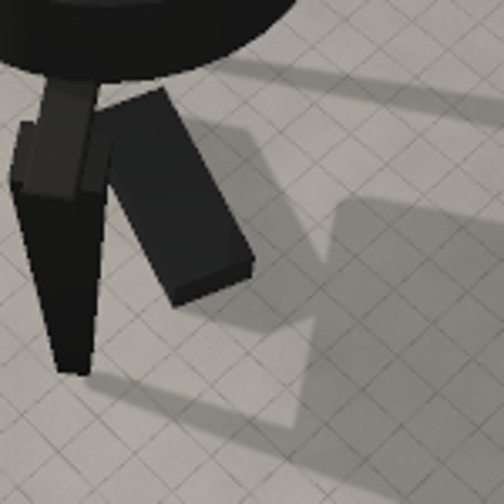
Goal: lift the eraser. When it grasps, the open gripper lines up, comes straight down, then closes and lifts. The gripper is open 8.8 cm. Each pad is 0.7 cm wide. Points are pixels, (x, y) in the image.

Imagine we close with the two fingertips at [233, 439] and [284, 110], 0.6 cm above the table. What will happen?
It slips out as the fingers close.
